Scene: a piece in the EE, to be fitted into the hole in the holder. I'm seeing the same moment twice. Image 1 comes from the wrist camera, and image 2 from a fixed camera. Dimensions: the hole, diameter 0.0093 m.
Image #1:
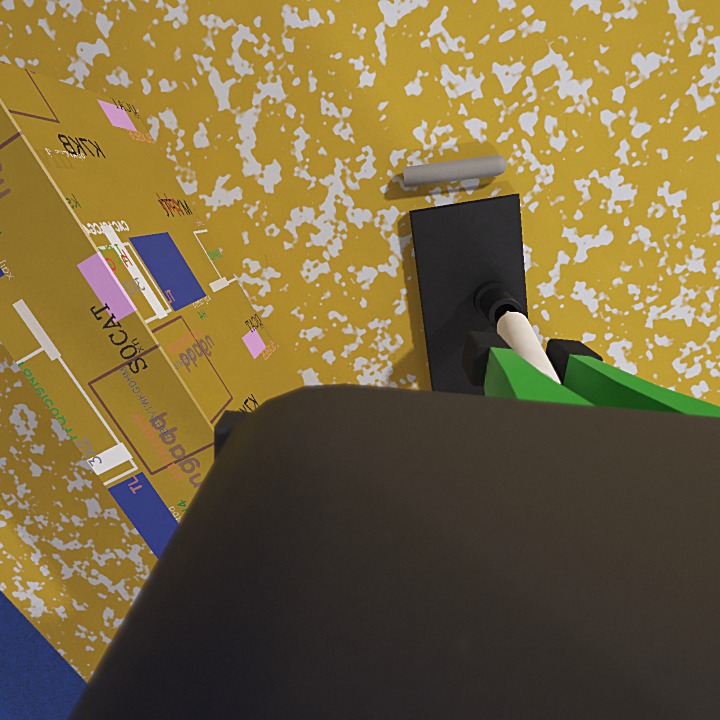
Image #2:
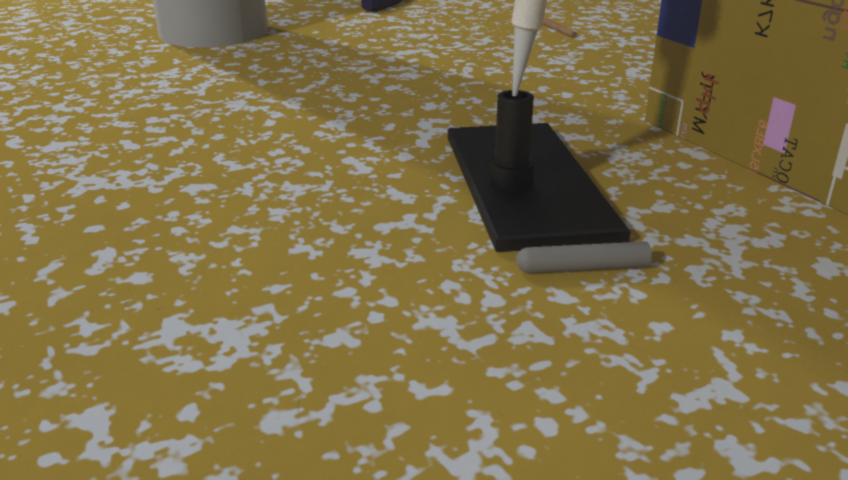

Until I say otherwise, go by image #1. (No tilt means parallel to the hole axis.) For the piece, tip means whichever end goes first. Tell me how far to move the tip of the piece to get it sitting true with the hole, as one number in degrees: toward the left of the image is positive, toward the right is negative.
6°
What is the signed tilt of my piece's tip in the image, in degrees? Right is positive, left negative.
6°
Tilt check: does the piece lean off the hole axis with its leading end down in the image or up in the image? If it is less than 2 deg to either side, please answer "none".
none
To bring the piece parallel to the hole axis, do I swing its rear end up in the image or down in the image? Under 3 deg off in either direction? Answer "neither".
neither
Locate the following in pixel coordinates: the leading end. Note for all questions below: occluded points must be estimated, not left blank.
[507, 313]
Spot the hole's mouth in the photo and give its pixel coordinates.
[506, 315]
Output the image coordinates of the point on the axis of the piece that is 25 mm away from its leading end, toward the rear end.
[512, 326]
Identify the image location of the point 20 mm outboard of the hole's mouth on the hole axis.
[516, 327]
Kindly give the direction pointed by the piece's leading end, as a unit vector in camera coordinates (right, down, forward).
[0.19, -0.27, 0.94]
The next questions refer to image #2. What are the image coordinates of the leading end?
[514, 95]
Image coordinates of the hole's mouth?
[515, 95]
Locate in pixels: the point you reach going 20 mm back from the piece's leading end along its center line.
[523, 42]
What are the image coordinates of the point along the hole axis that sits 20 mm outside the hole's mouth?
[518, 41]
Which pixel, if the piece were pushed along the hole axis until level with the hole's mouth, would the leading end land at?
[514, 96]
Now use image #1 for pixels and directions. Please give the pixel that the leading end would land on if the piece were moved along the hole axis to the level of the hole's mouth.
[507, 313]
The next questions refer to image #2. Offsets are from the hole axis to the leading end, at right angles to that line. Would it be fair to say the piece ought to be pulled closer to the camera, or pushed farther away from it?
pushed
